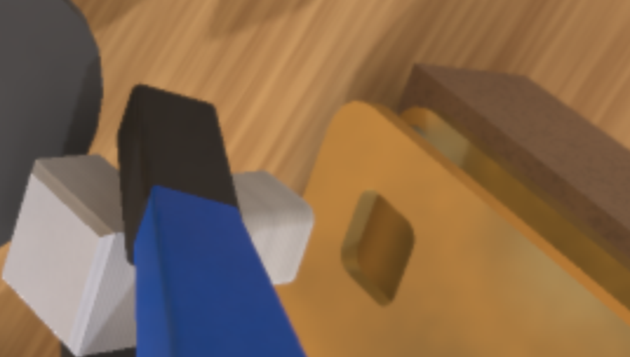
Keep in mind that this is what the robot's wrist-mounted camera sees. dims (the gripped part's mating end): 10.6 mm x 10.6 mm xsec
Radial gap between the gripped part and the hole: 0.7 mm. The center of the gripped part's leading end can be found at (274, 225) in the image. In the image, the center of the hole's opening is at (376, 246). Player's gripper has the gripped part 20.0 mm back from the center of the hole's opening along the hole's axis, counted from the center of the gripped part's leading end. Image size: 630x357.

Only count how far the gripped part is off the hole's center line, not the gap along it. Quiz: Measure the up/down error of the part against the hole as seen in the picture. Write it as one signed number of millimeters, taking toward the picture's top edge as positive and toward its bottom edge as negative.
+2.0 mm
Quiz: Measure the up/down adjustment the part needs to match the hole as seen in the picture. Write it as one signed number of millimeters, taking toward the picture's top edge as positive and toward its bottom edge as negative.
-2.0 mm
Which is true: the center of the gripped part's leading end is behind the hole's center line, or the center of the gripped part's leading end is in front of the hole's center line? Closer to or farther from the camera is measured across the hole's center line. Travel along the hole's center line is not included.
In front
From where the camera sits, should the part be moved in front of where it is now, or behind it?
behind
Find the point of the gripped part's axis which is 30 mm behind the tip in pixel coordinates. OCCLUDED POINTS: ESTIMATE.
(81, 252)
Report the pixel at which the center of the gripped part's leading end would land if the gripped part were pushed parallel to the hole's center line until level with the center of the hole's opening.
(402, 231)
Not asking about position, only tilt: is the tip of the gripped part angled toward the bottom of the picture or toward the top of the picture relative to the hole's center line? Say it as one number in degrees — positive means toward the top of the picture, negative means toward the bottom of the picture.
7
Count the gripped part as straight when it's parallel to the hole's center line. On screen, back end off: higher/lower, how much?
Lower, 7°
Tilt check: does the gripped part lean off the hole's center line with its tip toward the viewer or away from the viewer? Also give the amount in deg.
Away, 9 degrees
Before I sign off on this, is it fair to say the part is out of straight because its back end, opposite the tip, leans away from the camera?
No
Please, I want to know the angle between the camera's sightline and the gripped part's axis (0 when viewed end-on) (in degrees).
45 degrees
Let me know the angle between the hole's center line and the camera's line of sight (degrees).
50 degrees
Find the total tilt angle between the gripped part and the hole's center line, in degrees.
12 degrees
